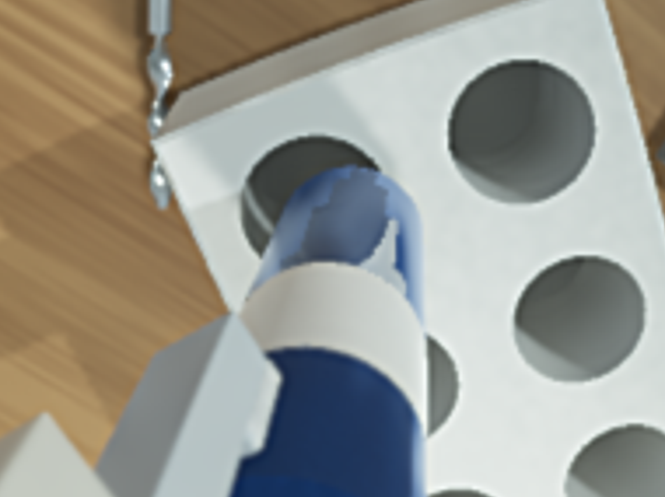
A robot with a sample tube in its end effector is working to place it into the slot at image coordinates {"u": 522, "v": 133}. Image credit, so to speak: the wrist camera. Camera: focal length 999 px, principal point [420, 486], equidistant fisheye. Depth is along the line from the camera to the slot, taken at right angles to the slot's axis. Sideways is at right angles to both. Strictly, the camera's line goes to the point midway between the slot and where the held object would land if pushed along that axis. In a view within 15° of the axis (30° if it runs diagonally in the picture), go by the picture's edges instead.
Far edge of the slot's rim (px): [554, 196]
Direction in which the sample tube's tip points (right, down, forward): [0.00, -0.54, 0.84]
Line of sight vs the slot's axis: 17°
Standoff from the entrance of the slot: 8.4 mm
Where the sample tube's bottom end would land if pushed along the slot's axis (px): [349, 222]
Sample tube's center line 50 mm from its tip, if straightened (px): [372, 340]
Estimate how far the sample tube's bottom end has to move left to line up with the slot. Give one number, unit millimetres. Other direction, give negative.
-38.3
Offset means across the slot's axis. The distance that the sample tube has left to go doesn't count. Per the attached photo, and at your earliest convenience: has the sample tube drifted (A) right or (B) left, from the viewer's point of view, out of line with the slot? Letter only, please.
B
